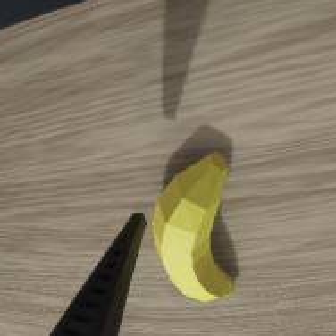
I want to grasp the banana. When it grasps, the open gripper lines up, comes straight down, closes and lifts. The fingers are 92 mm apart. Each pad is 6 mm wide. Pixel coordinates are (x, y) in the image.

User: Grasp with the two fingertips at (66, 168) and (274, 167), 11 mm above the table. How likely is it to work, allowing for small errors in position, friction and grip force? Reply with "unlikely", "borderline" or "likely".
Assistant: unlikely
